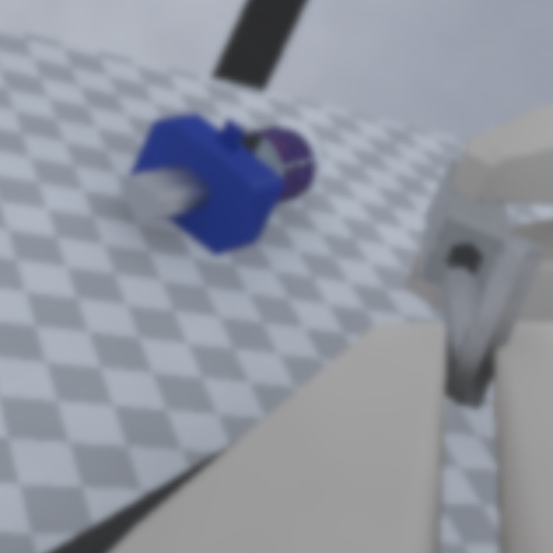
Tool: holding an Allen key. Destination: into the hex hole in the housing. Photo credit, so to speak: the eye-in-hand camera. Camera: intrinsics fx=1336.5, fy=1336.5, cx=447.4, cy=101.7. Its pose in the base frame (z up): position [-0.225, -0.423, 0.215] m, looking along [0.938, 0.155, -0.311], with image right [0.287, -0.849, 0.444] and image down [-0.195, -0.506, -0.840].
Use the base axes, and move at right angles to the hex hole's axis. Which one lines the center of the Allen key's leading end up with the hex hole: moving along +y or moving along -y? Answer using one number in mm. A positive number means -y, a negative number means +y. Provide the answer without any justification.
0.1
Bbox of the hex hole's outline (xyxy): [445, 243, 482, 277]
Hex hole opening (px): [464, 260]

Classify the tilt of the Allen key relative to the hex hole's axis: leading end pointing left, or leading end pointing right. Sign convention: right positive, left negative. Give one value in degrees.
-2

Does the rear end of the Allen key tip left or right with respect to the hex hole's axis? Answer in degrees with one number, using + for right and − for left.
2

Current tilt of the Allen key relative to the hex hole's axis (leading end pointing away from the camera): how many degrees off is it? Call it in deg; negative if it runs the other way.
5

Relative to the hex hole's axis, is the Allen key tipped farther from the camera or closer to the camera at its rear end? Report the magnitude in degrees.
Closer, 5°
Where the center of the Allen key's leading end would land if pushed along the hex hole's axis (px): [459, 267]

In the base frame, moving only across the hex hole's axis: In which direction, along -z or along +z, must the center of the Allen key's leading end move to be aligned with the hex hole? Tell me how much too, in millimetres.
+z, 1.2 mm
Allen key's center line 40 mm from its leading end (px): [468, 373]

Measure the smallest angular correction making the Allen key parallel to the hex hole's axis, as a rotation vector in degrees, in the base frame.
[1, -5, 0]

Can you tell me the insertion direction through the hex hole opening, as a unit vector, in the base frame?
[0.96, 0.23, -0.15]
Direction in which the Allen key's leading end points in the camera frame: [-0.02, -0.09, 1.00]
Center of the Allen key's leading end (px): [458, 282]
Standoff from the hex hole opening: 6.5 mm

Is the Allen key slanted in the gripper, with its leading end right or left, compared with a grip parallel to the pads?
Left
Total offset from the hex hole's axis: 1.2 mm
